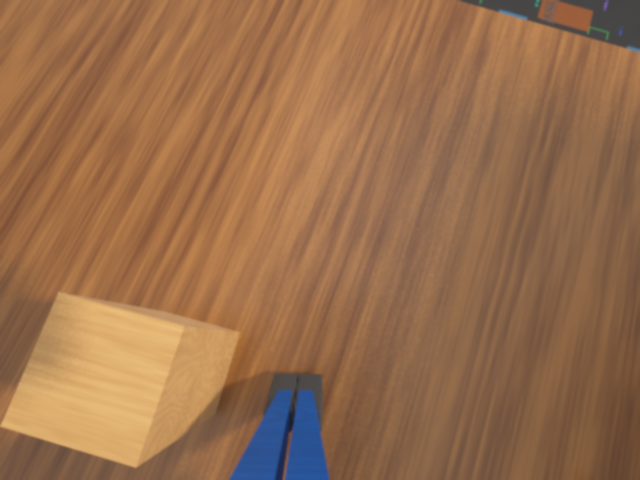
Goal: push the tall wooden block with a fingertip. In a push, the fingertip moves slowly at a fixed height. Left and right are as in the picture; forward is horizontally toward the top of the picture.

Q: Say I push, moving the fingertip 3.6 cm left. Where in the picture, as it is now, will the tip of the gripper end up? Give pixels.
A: [212, 383]

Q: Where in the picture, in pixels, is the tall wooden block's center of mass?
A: [153, 366]

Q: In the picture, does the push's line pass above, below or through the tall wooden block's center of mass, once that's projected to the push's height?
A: Below it

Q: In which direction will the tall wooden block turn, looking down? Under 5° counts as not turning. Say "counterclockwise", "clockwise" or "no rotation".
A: clockwise

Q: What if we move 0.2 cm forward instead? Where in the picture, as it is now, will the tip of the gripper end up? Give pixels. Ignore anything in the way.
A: [298, 378]
